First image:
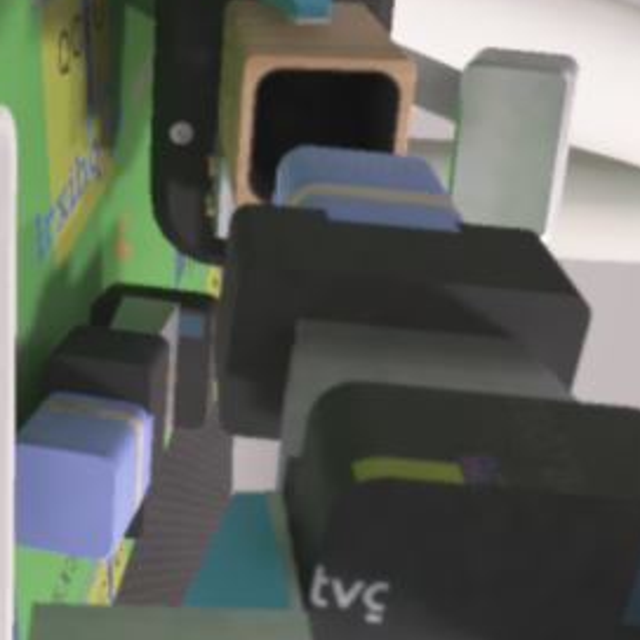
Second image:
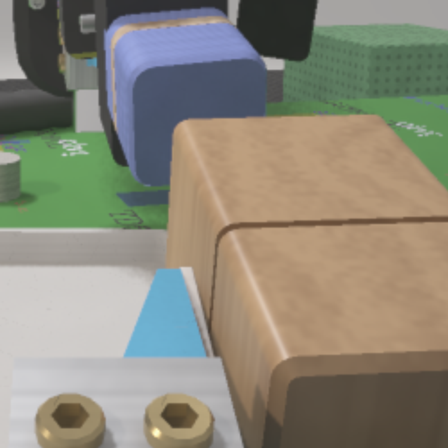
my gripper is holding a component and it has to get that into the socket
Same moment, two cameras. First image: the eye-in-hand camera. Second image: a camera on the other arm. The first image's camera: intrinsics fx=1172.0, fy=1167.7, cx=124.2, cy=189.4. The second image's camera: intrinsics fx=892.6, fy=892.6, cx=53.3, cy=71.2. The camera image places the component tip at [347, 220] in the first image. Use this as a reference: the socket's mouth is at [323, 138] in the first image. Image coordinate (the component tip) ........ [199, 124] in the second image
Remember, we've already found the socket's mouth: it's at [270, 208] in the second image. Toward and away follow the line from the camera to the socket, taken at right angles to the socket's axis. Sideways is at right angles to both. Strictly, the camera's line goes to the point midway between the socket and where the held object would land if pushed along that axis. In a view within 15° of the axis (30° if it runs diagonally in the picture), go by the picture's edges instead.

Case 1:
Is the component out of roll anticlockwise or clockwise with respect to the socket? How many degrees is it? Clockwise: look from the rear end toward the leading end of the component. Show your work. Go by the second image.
Across its leading end, its midline runs from [133, 130] to [264, 117]
Matched to the socket, that would run from [133, 126] to [264, 121]
So it's rolled about 4° clockwise
Final answer: 4 degrees clockwise
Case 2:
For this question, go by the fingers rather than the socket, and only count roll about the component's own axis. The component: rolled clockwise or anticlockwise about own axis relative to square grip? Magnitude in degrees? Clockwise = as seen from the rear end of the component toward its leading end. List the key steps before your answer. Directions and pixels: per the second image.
Across its leading end, its midline runs from [133, 130] to [264, 117]
Square in the fingers, that would run from [133, 126] to [264, 121]
So it's rolled about 4° clockwise
Final answer: 4 degrees clockwise
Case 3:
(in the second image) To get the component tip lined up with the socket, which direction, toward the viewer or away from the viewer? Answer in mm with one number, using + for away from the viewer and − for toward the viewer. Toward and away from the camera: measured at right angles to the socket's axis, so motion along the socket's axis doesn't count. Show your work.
The second image: leading end at [199, 124], socket at [270, 208]
The first image: leading end at [347, 220], socket at [323, 138]
Let g be the gap along the axis, d the offset away from the second image's camera, and s the offset to the right in the second image
s ≈ -3.5 mm
In the second image it looks 16.0 mm out along the axis: 0.58 g - 0.81 d - 0.02 s = 16.0
In the first image it looks -1.7 mm across the axis (right is positive): -0.57 d + 0.82 s = -1.7
Solving: g = 24.6 mm, d = -2.1 mm
Final answer: 2.1
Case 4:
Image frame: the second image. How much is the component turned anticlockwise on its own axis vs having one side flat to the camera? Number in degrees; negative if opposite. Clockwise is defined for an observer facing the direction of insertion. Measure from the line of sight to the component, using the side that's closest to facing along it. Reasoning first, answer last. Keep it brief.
Across its leading end, its midline runs from [133, 130] to [264, 117]
Square to the camera, that would run from [141, 155] to [258, 91]
So it's rolled about 26° anticlockwise
Final answer: 26
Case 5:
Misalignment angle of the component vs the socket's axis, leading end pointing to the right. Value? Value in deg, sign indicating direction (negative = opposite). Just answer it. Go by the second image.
2
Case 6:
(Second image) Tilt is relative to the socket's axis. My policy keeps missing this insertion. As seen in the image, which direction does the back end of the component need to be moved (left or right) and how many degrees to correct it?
Right, 2 degrees
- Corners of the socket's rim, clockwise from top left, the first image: [258, 69], [400, 74], [384, 205], [249, 200]
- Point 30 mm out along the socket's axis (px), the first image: [354, 208]
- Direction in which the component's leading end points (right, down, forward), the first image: [0.03, -0.38, 0.92]
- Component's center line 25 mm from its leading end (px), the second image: [165, 63]
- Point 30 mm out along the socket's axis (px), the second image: [217, 109]
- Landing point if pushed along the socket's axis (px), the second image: [238, 207]
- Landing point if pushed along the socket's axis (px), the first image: [322, 163]
